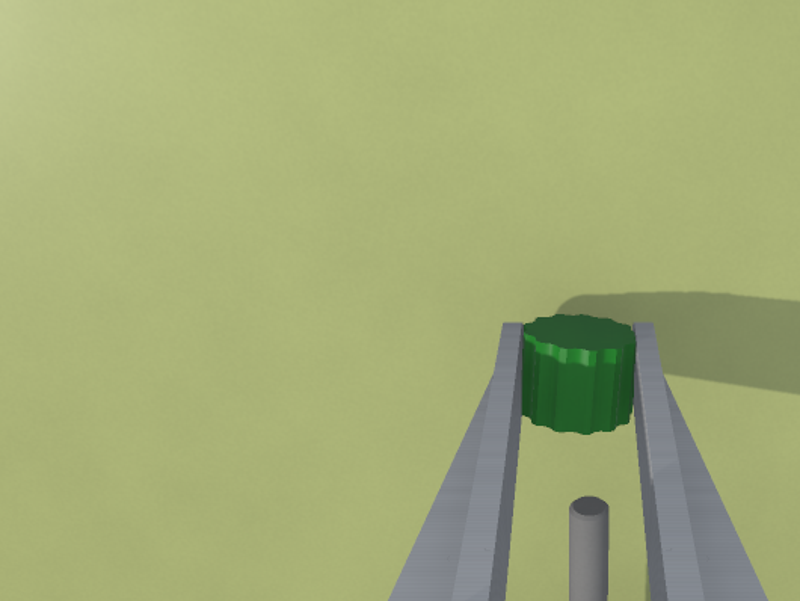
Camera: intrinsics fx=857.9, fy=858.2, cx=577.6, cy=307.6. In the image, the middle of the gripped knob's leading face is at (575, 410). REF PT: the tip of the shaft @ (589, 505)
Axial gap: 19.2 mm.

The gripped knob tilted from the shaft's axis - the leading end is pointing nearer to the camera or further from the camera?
Nearer

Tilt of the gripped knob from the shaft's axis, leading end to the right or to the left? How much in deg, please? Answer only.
4° left

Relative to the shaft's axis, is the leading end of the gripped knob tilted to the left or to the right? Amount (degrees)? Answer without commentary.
4° left

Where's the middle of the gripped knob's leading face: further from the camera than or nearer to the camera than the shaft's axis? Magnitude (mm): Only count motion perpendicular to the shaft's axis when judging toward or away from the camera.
0 mm

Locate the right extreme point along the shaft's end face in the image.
(605, 505)

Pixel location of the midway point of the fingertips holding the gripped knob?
(578, 342)

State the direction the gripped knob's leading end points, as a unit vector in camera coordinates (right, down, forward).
[-0.07, 0.96, 0.28]

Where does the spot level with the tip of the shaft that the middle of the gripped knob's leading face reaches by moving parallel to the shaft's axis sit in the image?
(575, 504)

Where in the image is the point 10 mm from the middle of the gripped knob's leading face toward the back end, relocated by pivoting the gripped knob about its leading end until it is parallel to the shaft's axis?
(575, 357)
